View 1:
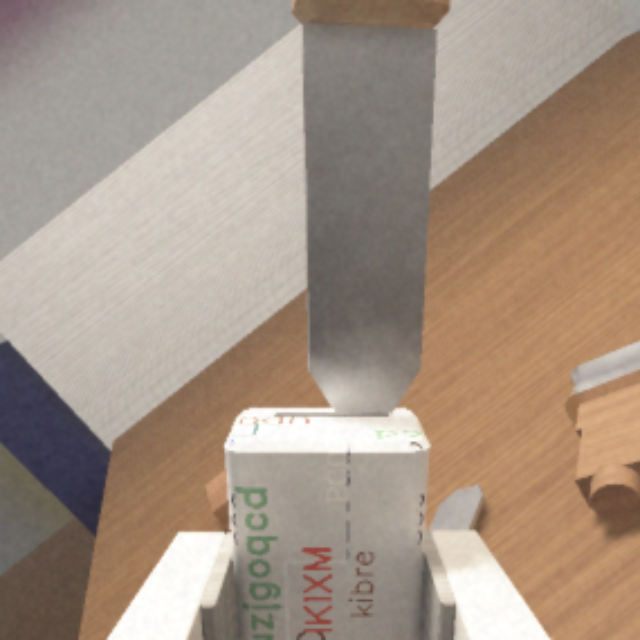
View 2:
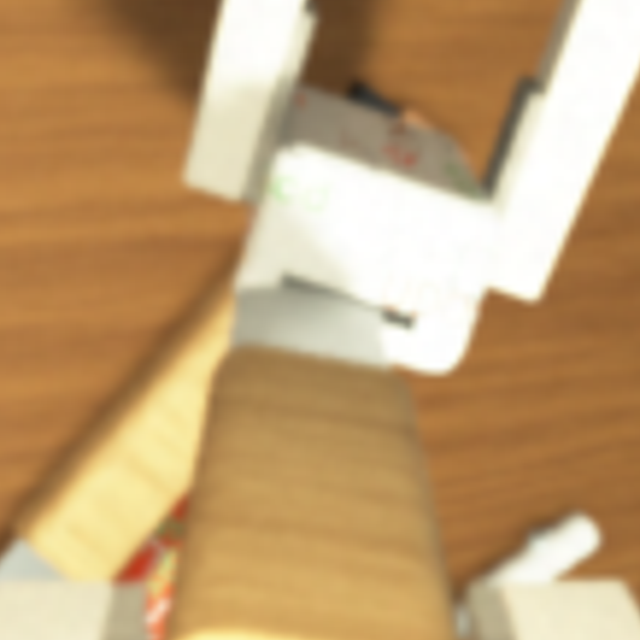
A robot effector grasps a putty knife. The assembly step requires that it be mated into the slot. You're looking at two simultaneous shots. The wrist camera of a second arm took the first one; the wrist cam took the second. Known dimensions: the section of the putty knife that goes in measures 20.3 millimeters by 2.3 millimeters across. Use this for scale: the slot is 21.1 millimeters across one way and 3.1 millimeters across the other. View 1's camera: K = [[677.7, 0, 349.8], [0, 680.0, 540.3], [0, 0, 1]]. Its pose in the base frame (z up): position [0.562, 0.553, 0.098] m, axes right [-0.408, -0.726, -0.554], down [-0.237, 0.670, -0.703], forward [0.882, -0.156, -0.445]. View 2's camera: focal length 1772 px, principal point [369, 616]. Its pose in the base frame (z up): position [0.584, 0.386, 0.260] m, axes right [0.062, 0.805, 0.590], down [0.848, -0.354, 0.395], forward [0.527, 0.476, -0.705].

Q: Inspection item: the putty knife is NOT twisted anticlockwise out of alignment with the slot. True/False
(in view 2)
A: False

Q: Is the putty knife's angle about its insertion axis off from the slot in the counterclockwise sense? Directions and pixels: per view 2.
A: Yes.

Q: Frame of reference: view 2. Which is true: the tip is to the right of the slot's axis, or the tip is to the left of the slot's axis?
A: left

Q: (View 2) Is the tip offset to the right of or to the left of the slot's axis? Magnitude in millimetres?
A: left, 5.9 mm

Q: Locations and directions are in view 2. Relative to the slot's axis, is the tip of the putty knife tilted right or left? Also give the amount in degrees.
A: 0°
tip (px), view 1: [364, 413]
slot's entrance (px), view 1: [331, 414]
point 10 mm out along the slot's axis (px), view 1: [331, 359]
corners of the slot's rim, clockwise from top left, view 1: [275, 412], [388, 412], [389, 416], [273, 416]
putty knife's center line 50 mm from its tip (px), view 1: [368, 93]
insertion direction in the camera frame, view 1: [-0.01, 0.91, 0.42]
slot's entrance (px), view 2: [349, 304]
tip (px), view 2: [308, 294]
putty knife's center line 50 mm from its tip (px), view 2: [308, 388]
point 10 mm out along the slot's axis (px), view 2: [350, 320]
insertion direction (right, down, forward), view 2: [-0.03, -0.39, 0.92]
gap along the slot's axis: 0.1 mm
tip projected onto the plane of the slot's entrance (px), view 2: [308, 294]
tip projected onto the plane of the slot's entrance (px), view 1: [364, 414]
